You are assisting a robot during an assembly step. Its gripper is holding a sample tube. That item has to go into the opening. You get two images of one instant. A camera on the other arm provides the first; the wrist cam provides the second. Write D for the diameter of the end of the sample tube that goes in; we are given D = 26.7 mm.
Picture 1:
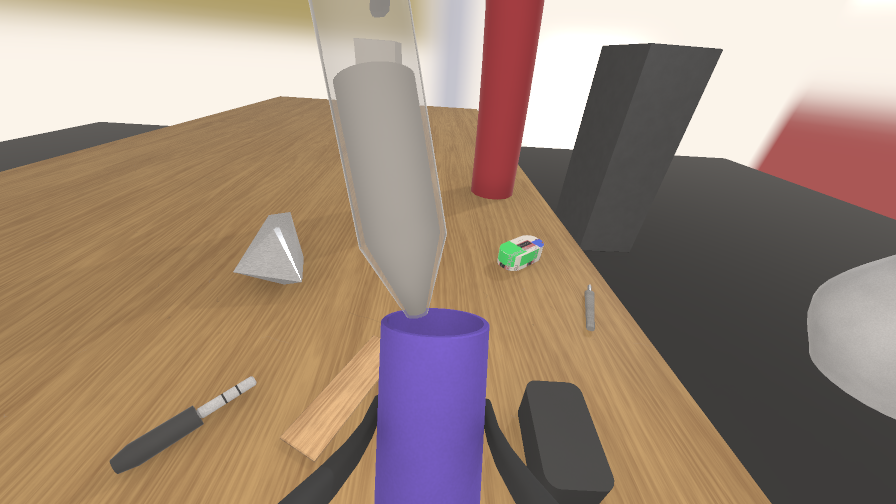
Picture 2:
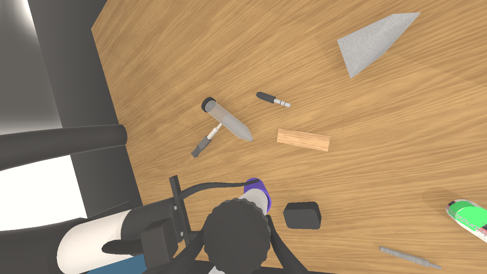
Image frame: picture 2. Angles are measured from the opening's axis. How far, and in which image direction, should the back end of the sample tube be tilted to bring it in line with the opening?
7° to the right
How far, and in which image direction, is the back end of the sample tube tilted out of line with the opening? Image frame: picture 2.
7° to the left
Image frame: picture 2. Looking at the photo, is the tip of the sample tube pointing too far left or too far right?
It's pointing too far right.
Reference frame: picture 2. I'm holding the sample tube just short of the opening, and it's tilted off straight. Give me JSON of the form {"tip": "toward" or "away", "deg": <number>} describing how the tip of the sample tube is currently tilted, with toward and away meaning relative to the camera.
{"tip": "away", "deg": 11}
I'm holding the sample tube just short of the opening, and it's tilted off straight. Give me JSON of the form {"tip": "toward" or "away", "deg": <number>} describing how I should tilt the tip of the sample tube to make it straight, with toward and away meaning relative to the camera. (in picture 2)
{"tip": "toward", "deg": 11}
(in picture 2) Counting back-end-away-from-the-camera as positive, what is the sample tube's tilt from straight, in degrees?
-11 degrees
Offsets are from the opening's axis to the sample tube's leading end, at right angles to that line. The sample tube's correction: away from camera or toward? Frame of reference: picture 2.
Away from the camera.
